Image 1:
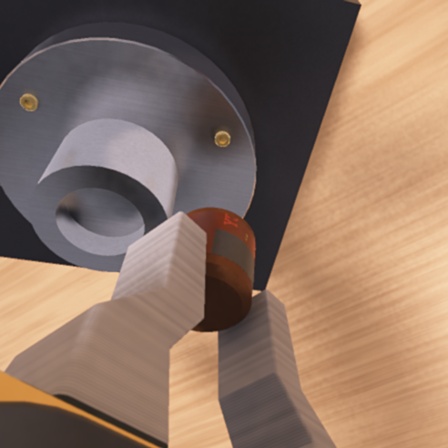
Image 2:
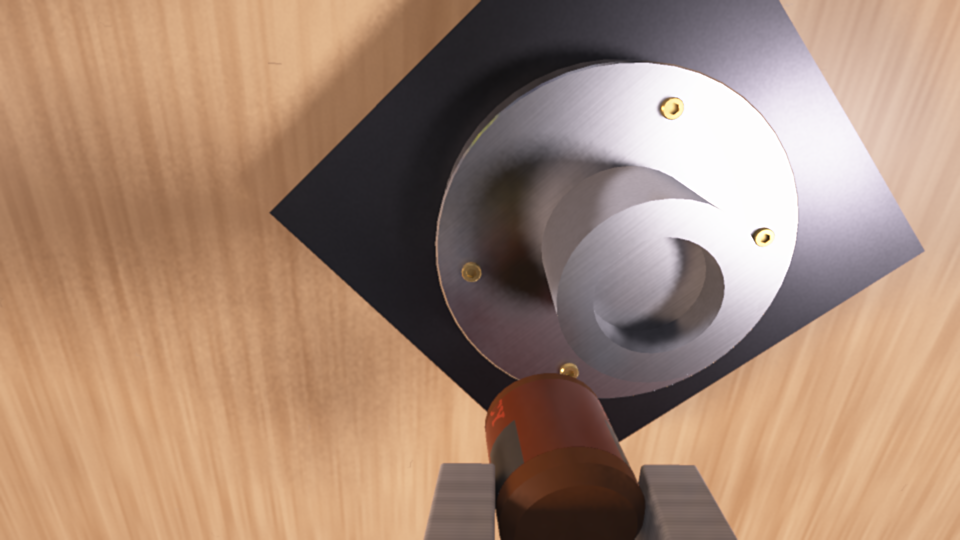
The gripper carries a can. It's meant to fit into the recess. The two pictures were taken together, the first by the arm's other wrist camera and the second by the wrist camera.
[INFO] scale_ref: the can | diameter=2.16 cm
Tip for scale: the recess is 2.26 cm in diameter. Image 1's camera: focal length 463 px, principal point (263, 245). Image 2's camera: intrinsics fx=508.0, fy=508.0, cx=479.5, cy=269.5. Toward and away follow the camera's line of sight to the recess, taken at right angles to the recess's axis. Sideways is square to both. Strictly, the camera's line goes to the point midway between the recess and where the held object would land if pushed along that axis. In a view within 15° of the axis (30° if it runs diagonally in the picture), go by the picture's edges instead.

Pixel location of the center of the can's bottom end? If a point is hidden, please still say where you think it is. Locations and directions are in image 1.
(214, 237)
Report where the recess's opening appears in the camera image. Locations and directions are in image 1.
(100, 223)
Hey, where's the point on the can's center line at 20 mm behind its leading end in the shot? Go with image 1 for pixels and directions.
(205, 289)
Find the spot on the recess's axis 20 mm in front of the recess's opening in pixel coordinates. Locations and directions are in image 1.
(81, 277)
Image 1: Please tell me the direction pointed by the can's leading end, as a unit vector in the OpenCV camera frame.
[0.02, -0.60, 0.80]
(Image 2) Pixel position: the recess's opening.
(658, 298)
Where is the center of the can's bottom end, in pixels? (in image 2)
(541, 415)
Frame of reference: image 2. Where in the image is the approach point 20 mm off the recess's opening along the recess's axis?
(704, 363)
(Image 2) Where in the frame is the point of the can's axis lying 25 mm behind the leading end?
(575, 531)
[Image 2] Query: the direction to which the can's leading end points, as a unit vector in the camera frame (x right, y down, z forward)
[-0.08, -0.39, 0.92]
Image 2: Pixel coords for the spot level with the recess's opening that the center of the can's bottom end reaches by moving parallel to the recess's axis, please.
(539, 403)
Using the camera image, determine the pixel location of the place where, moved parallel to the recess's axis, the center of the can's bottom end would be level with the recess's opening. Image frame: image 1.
(215, 229)
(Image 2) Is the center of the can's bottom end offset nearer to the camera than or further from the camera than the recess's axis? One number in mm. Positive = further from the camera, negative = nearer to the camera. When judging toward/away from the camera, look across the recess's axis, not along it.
+13.8
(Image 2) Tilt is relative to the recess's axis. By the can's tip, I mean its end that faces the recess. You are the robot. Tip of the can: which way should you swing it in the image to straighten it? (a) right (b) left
a
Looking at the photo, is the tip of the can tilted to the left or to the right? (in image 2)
To the left.
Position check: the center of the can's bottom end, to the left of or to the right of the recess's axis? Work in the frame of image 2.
left
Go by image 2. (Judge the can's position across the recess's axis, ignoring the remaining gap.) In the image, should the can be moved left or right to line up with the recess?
Right
